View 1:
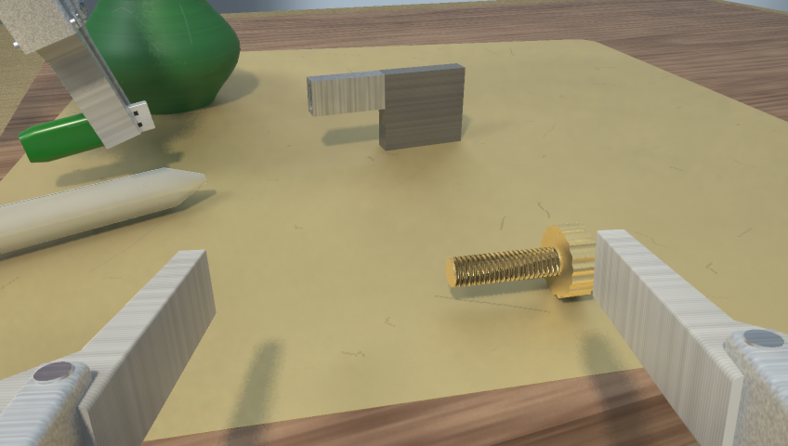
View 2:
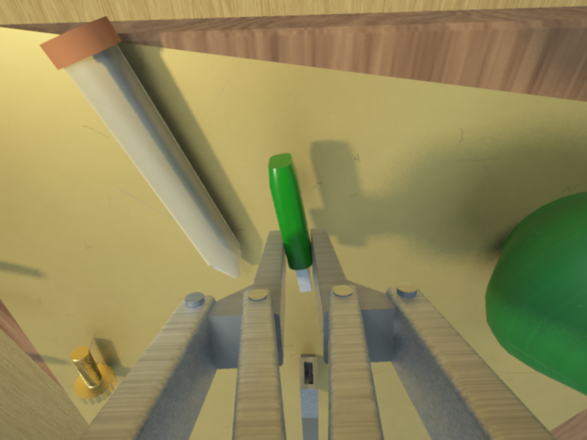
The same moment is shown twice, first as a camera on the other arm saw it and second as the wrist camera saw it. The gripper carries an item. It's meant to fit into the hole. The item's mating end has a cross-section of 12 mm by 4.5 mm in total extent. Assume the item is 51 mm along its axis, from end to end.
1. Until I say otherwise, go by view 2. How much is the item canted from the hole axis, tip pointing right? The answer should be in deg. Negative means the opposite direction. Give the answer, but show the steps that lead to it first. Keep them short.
Tip at (305, 281)
50 mm back along its center line: (280, 163)
If it were straight, that would be at (302, 171)
The difference has a component of 21.7 px left
At about 3.24 px/mm, that's 21.7 / 3.24 = 6.7 mm
Its rear end leans asin(6.7 / 50) = 8° that way, so its tip points right
=> 8
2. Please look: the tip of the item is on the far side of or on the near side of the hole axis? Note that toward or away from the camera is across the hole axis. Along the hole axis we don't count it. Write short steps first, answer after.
View 2: tip at (305, 281), hole at (308, 372)
View 1: tip at (150, 114), hole at (309, 96)
Let g be the gap along the axis, d the offset away from view 2's camera, and s the offset to the right in view 2
s ≈ 0.0 mm
In view 2 it looks 32.7 mm out along the axis: 0.44 g + 0.9 d = 32.7
In view 1 it looks 70.7 mm out along the axis: 0.98 g + 0.06 d + 0.21 s = 70.7
Solving: g = 72.1 mm, d = 1.1 mm
=> far side
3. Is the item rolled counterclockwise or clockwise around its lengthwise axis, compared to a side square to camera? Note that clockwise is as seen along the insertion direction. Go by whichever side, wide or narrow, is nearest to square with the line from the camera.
clockwise
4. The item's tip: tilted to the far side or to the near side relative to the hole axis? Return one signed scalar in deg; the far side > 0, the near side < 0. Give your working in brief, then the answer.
Tip at (305, 281)
50 mm back along its center line: (280, 163)
If it were straight, that would be at (302, 171)
The difference has a component of 11.3 px to the far side
At about 1.65 px/mm, that's 11.3 / 1.65 = 6.8 mm
Its rear end leans asin(6.8 / 50) = 8° that way, so its tip points to the near side
=> -8
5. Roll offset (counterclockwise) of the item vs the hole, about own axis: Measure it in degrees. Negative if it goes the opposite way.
2
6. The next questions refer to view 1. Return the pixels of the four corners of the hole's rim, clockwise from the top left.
(307, 82), (310, 85), (311, 110), (309, 107)
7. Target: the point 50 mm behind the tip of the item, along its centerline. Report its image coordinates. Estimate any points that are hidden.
(27, 147)
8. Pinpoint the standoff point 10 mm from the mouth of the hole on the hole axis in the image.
(289, 98)
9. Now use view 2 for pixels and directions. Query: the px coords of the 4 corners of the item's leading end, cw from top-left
(299, 272), (310, 270), (312, 291), (300, 293)
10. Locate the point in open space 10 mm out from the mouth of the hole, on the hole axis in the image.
(308, 363)
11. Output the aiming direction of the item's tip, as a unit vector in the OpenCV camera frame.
[0.18, 0.84, 0.51]
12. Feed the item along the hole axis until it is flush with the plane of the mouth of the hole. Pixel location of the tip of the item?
(308, 371)
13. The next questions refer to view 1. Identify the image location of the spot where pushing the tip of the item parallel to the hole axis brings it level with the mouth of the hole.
(310, 98)
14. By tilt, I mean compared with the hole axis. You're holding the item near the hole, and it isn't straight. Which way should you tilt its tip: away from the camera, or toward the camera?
toward
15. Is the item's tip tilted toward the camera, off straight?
No.
